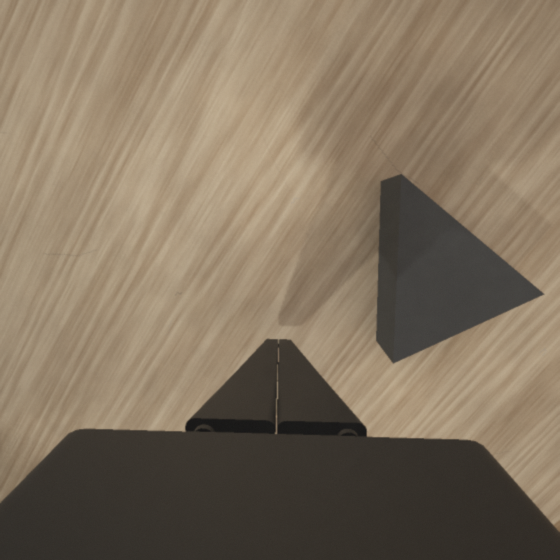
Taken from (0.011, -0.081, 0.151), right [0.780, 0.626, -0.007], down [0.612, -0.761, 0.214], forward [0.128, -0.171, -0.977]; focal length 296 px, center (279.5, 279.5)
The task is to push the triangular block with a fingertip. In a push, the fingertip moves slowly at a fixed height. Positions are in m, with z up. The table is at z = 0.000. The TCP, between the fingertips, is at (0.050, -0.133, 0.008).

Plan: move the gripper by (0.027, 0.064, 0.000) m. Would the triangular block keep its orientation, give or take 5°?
Yes

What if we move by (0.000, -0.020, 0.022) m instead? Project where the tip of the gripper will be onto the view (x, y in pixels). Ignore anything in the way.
(250, 395)
